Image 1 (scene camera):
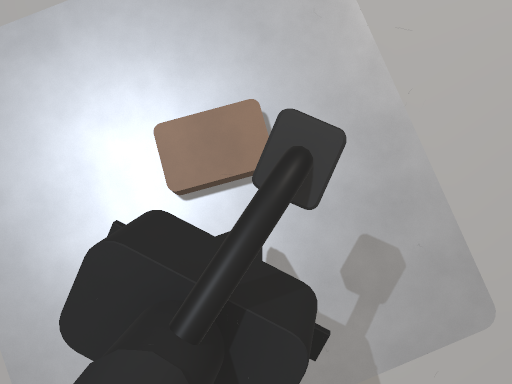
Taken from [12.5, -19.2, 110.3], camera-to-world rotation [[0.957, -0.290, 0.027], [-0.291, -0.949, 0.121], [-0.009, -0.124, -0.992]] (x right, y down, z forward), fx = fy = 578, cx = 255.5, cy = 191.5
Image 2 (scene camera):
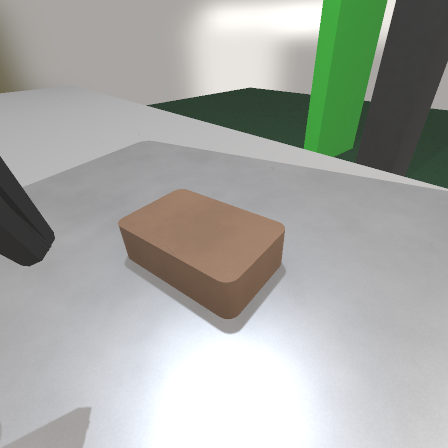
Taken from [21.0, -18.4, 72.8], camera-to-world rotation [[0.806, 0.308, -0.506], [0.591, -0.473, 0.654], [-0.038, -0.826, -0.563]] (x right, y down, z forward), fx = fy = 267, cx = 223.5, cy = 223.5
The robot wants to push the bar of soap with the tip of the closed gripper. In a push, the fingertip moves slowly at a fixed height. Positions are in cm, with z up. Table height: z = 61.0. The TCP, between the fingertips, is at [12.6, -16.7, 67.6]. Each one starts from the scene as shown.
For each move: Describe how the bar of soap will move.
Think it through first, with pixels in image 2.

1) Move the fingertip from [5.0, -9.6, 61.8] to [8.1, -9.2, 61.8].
Center of mass: [200, 241]
Path: [127, 223] to [159, 234]
The line of the push goes through the center of mass.
That leaves almost no lever to turn it.
Answer: It slides along with almost no turn.

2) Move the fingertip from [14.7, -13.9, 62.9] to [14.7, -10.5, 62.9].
Center of mass: [200, 241]
Path: [176, 317] to [224, 271]
Looking along the push, its line passes 3.2 cm right of the center of mass.
Pushing on the right turns it counterclockwise.
Answer: It slides, and turns counterclockwise by about 15° (seen from above).

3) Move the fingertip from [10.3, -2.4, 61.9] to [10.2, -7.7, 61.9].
Center of mass: [200, 241]
Path: [239, 200] to [195, 231]
Looking along the push, its line passes 1.4 cm right of the center of mass.
Pushing on the right turns it counterclockwise.
Answer: It slides, and turns counterclockwise by about 25° (seen from above).
